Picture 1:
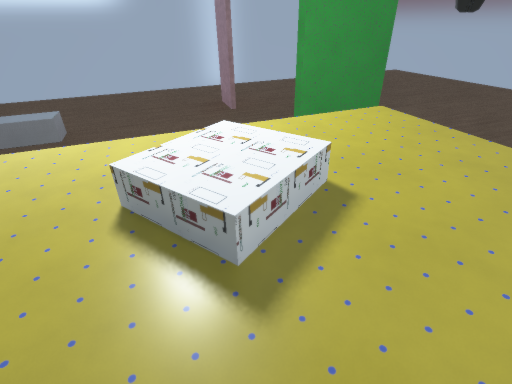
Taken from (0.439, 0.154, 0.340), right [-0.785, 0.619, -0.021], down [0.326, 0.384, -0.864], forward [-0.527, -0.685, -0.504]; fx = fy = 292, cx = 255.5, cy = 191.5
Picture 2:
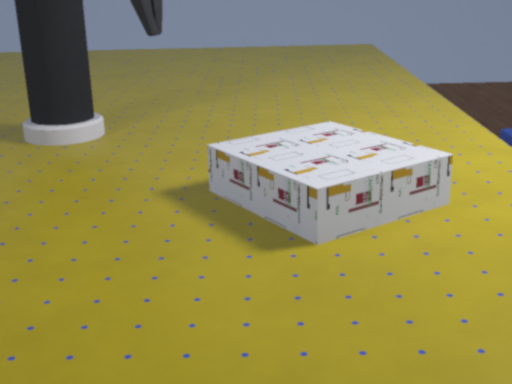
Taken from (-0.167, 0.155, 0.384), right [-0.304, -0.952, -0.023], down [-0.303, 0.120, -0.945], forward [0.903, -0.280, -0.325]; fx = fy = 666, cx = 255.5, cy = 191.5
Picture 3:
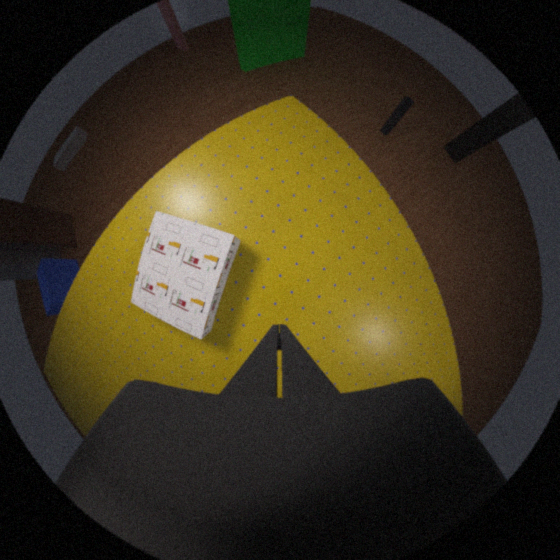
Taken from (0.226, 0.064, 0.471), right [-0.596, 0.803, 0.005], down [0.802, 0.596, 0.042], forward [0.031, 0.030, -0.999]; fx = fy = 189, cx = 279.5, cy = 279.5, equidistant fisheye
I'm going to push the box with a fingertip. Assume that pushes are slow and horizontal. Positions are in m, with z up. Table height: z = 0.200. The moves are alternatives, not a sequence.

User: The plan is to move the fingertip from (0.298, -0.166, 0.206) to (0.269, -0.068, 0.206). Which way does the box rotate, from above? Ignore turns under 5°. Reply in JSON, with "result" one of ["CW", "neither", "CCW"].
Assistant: {"result": "CW"}

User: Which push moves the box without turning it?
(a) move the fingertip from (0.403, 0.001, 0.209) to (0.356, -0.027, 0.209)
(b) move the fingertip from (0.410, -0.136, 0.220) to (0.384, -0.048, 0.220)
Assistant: (a)

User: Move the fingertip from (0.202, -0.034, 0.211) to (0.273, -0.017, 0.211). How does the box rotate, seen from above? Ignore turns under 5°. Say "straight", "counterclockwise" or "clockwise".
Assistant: clockwise

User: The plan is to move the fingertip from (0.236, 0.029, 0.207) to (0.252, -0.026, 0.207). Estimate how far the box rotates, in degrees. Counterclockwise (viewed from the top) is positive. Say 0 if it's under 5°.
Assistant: 13

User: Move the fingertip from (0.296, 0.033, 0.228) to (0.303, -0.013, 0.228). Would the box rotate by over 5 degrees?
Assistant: No.

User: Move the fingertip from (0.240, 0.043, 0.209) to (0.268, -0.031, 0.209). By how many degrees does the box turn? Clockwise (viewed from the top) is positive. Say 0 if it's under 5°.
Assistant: -12

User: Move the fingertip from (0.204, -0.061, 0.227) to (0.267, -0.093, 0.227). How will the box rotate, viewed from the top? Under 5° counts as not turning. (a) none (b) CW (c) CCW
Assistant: c

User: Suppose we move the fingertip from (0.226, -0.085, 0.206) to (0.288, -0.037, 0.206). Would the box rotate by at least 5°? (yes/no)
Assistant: yes

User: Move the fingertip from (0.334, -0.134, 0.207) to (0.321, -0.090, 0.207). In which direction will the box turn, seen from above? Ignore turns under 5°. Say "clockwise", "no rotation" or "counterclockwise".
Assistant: no rotation

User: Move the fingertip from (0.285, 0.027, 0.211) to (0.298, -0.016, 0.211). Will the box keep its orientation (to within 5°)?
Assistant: Yes.

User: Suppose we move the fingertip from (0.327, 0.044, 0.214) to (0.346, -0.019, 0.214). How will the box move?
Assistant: It slides, and turns clockwise by about 20° (seen from above).

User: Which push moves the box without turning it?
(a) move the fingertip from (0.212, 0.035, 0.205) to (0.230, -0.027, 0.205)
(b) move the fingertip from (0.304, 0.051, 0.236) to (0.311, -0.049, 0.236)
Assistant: (b)
